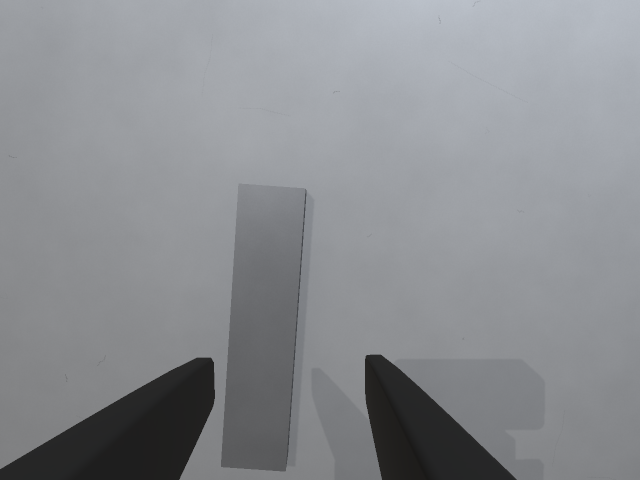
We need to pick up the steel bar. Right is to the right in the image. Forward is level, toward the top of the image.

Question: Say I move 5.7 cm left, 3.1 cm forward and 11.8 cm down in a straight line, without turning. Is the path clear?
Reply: No.
